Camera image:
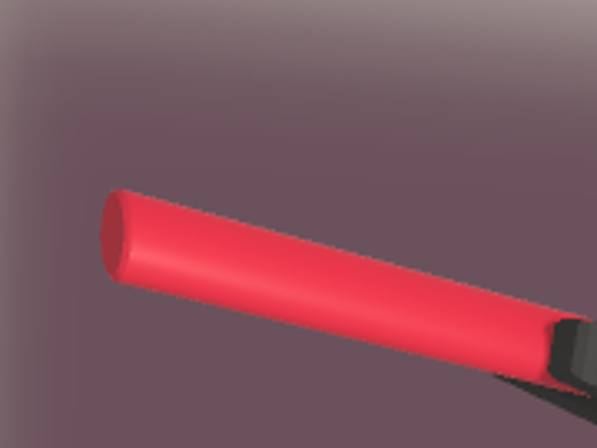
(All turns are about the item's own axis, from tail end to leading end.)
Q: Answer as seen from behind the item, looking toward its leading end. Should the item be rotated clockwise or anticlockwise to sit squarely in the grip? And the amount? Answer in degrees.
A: Anticlockwise, 21°
